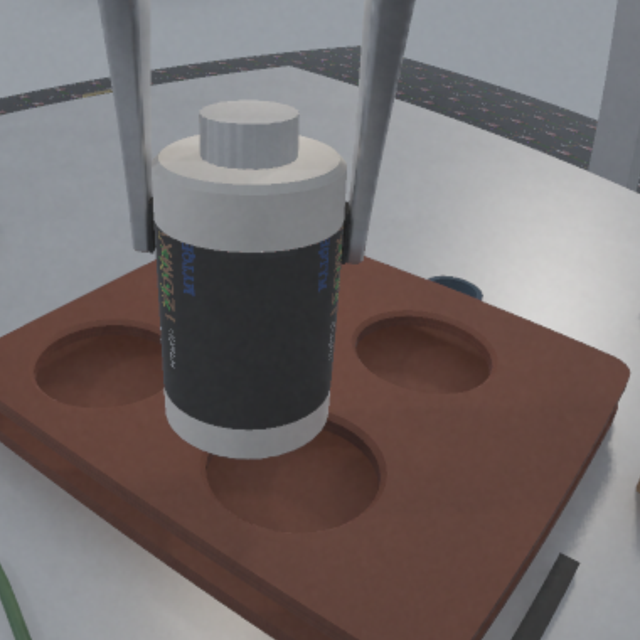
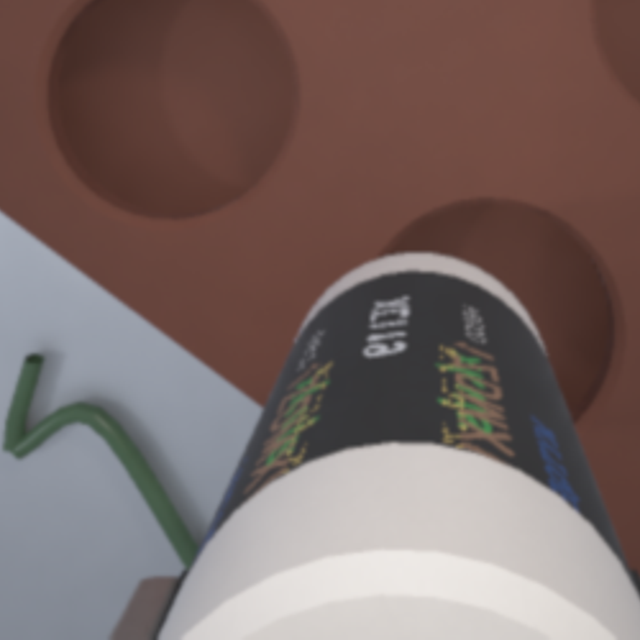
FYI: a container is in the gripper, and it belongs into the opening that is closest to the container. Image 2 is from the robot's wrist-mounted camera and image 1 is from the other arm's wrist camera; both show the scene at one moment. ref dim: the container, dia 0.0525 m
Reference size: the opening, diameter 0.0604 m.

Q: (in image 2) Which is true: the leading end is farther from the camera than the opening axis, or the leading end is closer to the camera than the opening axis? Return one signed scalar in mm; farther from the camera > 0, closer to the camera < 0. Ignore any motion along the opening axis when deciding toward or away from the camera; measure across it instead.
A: -2.1
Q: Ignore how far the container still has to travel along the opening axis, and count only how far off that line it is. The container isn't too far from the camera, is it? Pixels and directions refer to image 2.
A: No, it isn't.
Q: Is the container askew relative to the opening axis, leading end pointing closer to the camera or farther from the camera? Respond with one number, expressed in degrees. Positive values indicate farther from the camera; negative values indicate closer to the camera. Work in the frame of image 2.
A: 1
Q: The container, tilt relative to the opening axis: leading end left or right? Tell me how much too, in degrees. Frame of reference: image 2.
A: 1° right
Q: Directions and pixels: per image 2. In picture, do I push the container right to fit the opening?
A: Yes
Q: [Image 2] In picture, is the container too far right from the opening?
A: No
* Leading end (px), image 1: [246, 410]
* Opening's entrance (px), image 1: [294, 463]
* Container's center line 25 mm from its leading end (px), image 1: [247, 344]
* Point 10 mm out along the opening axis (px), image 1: [296, 441]
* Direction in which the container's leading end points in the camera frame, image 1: [0.02, 0.82, 0.58]
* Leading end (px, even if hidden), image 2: [418, 380]
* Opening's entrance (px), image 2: [489, 333]
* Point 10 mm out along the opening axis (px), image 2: [494, 353]
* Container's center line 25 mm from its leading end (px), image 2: [416, 453]
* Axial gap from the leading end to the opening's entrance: 22.0 mm
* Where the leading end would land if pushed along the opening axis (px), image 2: [418, 332]
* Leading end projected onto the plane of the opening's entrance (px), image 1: [245, 460]
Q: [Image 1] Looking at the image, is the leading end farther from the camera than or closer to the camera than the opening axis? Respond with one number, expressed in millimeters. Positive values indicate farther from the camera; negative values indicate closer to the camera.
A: 0.0
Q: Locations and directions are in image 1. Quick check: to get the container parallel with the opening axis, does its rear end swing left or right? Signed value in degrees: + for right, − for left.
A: 1
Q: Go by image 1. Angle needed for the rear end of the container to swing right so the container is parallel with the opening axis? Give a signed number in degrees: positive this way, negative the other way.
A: 1
